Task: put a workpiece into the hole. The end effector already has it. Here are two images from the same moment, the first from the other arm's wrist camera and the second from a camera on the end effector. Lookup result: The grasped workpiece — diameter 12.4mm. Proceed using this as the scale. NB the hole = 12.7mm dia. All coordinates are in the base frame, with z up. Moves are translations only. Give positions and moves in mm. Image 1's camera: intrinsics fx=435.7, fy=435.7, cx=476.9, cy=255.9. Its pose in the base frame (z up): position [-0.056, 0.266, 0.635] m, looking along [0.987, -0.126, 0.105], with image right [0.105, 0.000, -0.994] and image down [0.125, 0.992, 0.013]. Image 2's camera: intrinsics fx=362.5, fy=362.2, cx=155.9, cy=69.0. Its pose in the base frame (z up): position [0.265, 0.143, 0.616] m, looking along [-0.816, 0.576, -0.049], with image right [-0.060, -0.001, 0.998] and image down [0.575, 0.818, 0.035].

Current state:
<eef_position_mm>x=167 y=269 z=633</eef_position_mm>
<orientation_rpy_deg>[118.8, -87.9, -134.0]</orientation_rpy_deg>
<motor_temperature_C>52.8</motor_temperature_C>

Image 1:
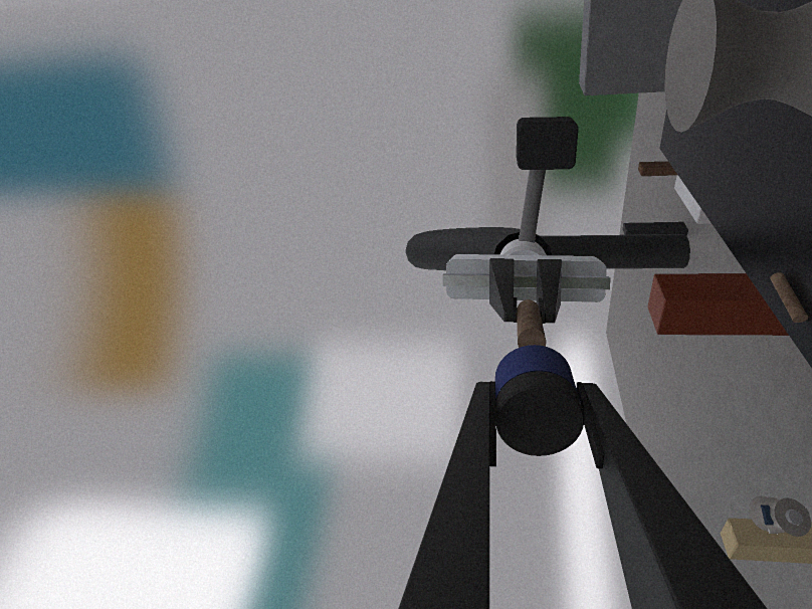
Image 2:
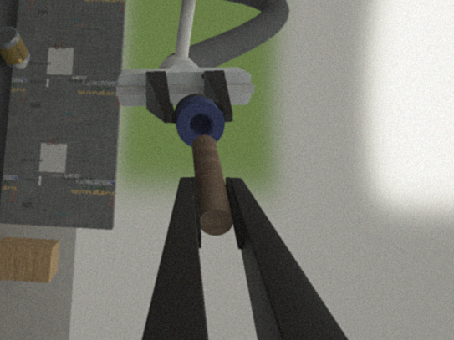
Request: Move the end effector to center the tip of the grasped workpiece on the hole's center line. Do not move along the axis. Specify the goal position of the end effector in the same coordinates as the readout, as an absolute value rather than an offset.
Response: x=166 y=267 z=635
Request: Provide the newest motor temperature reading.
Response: 52.8 C
